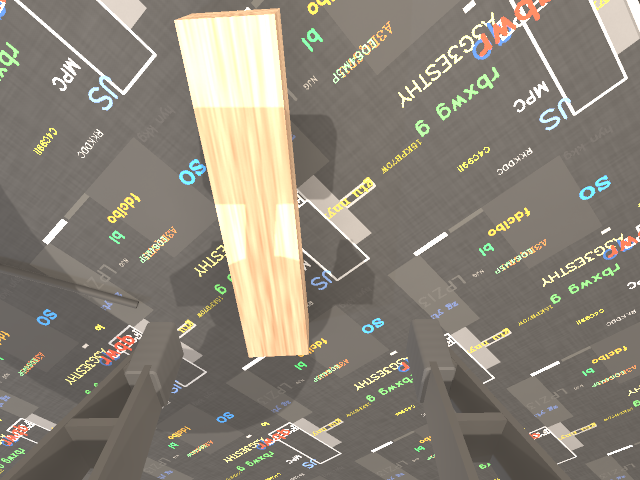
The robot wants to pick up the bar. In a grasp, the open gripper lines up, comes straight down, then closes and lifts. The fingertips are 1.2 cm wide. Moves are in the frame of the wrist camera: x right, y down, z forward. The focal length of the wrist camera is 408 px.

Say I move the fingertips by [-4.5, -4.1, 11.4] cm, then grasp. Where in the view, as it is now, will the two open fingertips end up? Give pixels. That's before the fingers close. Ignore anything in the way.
[169, 219] and [287, 218]

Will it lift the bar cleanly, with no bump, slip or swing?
No.
